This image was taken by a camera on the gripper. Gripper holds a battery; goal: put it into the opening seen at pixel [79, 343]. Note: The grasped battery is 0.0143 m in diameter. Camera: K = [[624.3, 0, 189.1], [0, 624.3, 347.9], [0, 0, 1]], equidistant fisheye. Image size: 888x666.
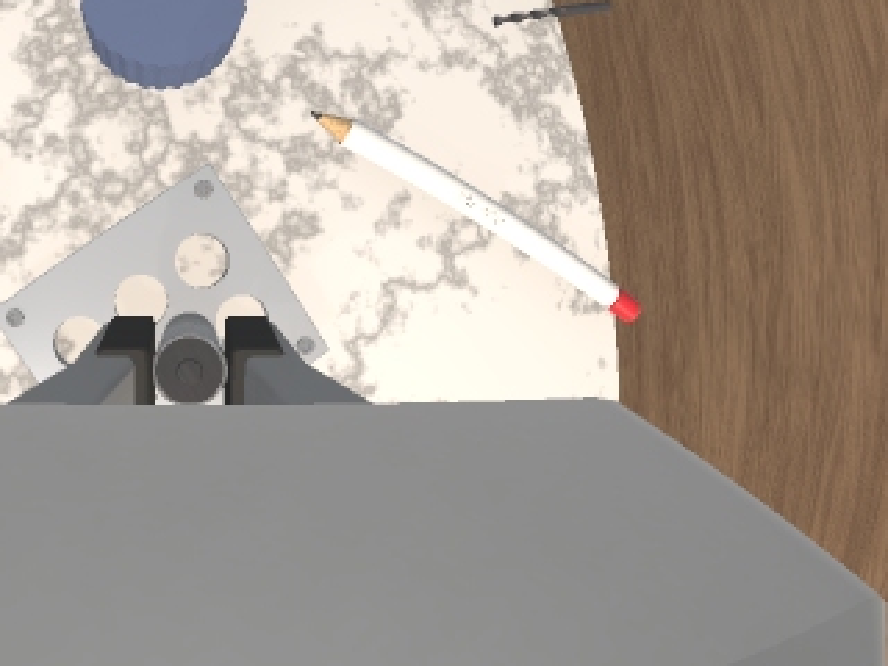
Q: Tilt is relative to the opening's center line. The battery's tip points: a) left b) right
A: b
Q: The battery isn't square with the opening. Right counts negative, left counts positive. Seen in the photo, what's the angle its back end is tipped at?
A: 4°
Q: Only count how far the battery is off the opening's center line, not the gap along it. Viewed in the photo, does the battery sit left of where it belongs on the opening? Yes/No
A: No
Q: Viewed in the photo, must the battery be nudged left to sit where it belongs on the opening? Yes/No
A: Yes
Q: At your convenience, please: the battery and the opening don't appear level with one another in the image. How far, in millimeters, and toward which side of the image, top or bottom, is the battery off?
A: Toward the top, 1.7 mm
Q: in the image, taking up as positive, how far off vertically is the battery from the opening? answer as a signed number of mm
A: +1.7 mm
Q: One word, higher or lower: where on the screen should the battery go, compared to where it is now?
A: lower
